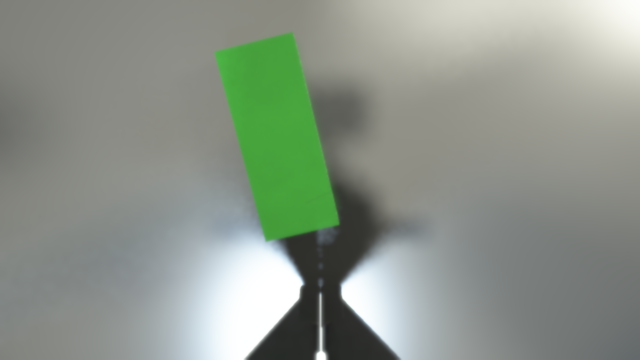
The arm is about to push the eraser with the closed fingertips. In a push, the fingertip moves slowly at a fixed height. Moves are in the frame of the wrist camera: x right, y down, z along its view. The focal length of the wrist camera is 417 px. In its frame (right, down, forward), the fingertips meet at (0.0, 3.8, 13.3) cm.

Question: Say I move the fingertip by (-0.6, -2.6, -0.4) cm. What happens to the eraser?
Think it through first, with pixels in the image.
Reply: The push goes from (320, 298) to (300, 217).
In the image, it goes mostly up.
The center of mass is at (280, 139).
The push's line passes through the center of mass.
Pushing up, through the center of mass, slides it with almost no turn.
Answer: It slides along with almost no turn.
